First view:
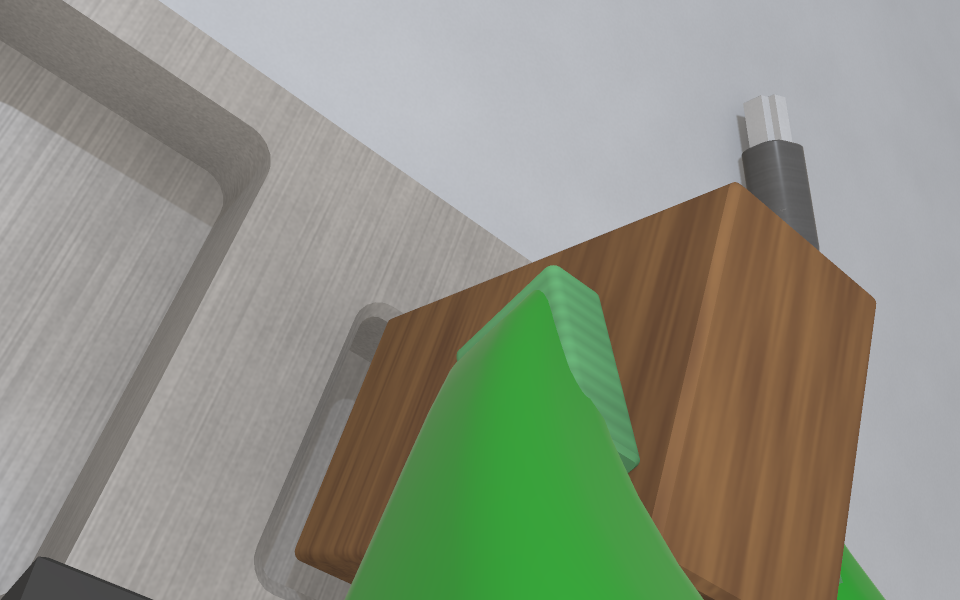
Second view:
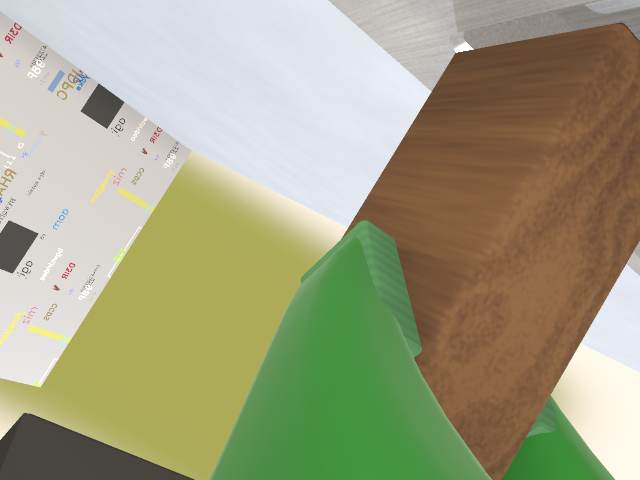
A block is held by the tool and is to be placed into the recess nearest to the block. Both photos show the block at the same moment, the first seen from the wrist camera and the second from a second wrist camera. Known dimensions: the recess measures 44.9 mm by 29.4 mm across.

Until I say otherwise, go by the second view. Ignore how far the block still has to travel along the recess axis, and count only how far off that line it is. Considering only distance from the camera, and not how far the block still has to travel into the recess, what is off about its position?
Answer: It is too far from the camera
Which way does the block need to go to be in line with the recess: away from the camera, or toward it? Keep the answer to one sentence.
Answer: It needs to go toward the camera.
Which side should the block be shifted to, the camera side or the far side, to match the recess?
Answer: The camera side, 1 mm.
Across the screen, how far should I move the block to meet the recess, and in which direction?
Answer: 2 mm to the right
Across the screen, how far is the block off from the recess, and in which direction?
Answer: 2 mm to the left
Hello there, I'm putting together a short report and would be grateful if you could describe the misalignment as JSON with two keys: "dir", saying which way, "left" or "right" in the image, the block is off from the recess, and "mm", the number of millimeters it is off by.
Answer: {"dir": "left", "mm": 2}
